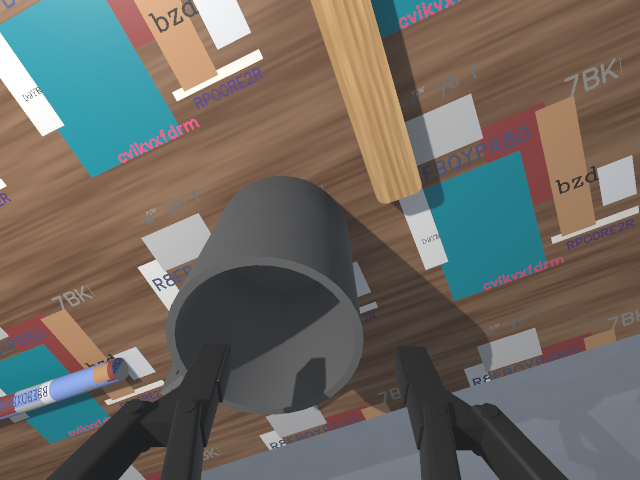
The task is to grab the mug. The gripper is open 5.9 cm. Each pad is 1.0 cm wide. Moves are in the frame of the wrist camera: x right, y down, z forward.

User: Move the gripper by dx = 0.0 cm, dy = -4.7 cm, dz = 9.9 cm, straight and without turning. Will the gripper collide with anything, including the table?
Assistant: Yes.

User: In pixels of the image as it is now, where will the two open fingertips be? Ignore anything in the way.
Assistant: (266, 230) and (364, 232)

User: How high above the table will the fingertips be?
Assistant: 0.4 cm
